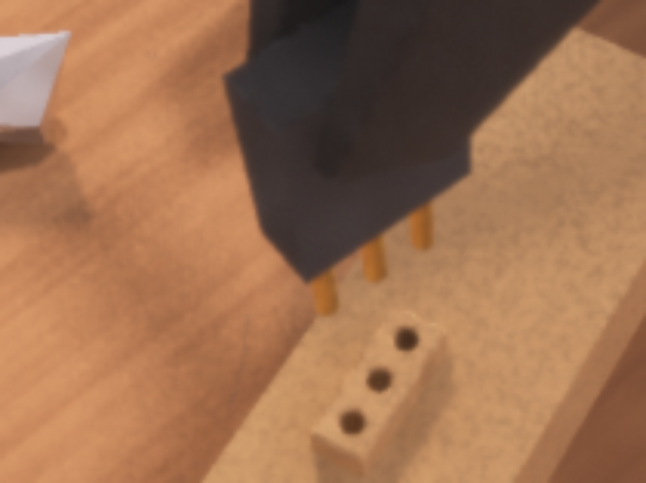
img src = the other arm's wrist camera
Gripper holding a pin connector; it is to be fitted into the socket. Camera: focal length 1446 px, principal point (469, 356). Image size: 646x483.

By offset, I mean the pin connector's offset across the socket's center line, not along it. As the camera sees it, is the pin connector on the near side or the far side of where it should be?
the far side

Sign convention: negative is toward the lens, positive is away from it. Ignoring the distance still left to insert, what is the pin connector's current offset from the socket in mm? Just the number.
1.1

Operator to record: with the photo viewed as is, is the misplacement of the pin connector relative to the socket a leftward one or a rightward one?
Rightward

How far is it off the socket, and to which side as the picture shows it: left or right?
0.9 mm to the right

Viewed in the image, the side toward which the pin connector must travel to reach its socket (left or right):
Left

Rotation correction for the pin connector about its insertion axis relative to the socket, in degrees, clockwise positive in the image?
-22

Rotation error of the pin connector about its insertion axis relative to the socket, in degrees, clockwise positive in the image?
+22

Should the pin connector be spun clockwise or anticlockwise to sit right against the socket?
anticlockwise
